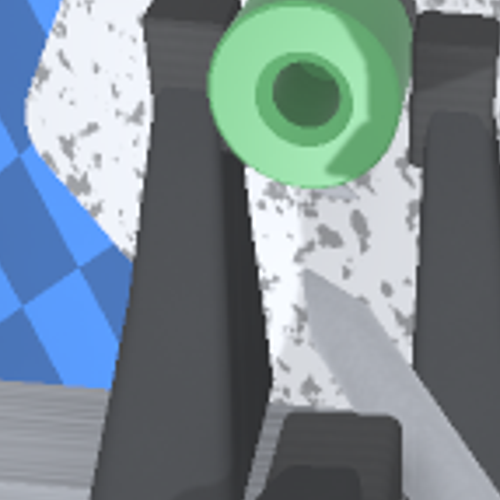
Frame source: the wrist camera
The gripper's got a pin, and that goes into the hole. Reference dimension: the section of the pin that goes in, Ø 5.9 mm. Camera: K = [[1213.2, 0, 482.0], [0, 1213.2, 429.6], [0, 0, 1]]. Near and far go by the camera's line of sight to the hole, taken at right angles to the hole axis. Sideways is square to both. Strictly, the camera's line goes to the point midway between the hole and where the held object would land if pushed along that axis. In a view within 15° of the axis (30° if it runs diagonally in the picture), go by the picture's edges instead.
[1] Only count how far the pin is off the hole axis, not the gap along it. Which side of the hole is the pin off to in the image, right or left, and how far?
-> Right, 5.6 mm
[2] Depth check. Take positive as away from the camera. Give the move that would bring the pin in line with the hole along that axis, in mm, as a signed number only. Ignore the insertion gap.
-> -10.6
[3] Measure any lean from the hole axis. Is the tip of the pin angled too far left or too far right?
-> Too far left
